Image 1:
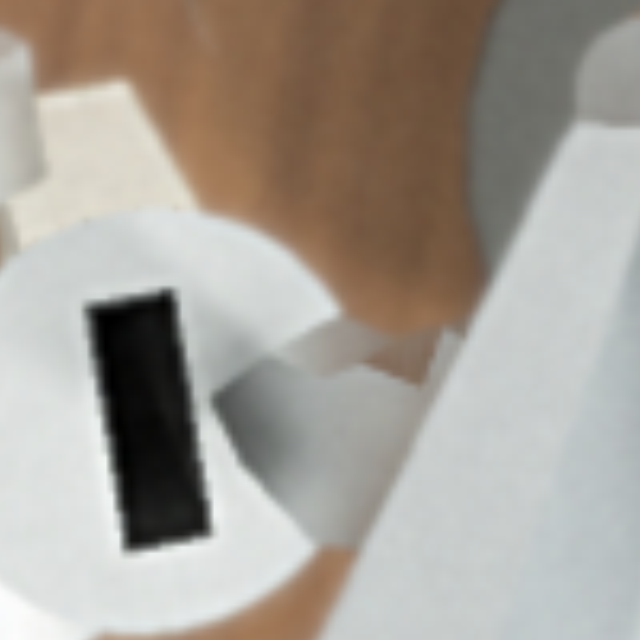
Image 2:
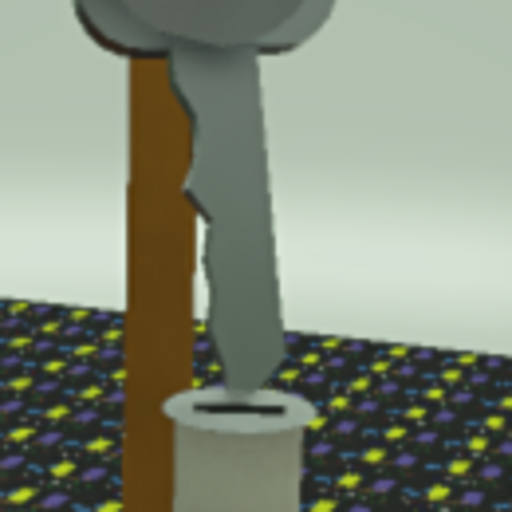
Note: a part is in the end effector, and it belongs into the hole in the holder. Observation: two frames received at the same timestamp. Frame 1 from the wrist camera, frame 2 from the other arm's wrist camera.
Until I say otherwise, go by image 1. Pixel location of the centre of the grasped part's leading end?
(258, 410)
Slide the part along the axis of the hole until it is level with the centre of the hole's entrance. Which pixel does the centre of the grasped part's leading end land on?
(256, 406)
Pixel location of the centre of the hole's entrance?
(149, 421)
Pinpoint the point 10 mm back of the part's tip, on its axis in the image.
(389, 415)
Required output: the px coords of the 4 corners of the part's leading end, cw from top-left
(207, 397), (277, 357), (308, 424), (239, 464)
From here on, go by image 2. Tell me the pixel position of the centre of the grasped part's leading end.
(242, 391)
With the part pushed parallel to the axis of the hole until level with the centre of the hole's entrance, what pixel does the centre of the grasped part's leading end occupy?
(242, 398)
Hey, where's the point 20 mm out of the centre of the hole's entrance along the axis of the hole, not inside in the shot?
(247, 198)
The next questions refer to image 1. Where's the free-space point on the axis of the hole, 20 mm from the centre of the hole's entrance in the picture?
(210, 573)
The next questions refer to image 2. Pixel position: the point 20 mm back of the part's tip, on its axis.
(223, 185)
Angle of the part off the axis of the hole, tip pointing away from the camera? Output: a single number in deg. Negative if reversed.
-19.4
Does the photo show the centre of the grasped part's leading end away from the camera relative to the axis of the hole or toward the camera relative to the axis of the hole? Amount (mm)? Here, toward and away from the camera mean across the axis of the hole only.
3.5 mm away
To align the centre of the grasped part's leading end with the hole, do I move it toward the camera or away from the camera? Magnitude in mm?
3.5 mm toward
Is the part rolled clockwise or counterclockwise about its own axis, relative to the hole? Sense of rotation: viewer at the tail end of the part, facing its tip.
counterclockwise
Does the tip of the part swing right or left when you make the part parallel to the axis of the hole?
left
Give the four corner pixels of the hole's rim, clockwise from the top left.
(194, 403), (286, 406), (286, 416), (193, 412)
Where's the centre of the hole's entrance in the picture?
(240, 409)
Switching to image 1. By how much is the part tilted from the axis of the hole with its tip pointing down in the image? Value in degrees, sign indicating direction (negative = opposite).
9.9
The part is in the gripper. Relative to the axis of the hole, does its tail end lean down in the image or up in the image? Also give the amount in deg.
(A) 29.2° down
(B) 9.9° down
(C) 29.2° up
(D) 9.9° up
D
